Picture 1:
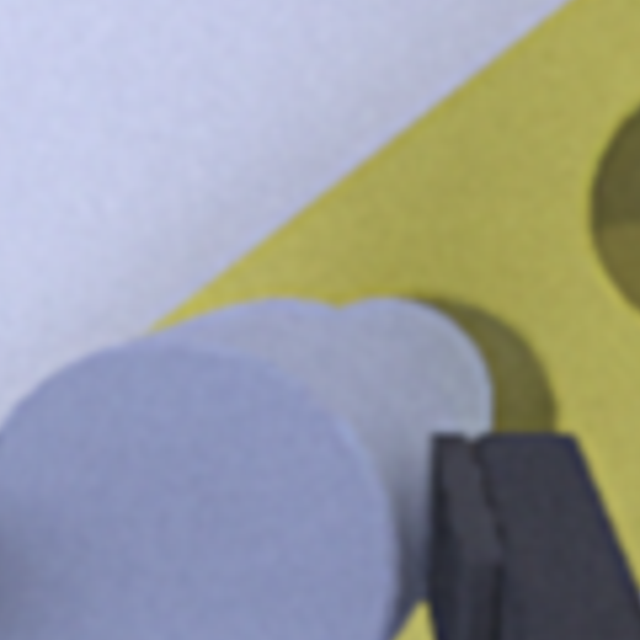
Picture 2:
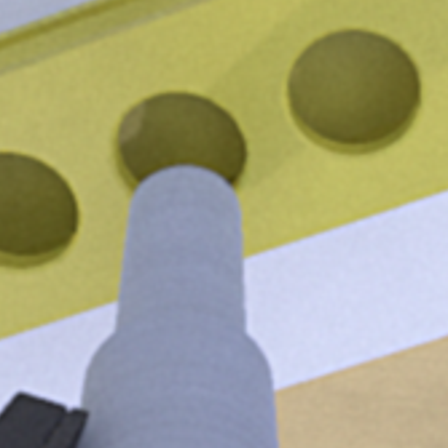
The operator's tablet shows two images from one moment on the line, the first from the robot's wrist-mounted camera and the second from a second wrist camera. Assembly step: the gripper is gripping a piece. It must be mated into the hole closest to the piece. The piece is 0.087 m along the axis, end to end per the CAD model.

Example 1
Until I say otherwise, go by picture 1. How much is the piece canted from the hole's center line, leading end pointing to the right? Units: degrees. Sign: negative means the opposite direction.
6
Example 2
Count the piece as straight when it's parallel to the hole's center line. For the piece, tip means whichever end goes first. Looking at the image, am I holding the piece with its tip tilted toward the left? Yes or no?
No
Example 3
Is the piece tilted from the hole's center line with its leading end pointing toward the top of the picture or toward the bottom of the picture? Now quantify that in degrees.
0 degrees
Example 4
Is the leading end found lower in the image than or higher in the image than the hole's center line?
higher
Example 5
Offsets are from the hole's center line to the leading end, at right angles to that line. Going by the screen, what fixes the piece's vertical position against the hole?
Bring it lower
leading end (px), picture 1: (385,405)
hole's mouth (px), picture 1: (430,426)
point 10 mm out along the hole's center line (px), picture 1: (428,438)
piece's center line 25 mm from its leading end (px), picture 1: (341,437)
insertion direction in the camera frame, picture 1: [0.13, -0.16, 0.98]
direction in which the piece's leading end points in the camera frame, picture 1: [0.24, -0.16, 0.96]
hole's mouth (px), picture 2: (180,155)
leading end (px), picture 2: (185,216)
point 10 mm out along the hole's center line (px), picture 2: (173,178)
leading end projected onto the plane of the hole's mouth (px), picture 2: (195,178)
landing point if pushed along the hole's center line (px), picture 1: (391,388)
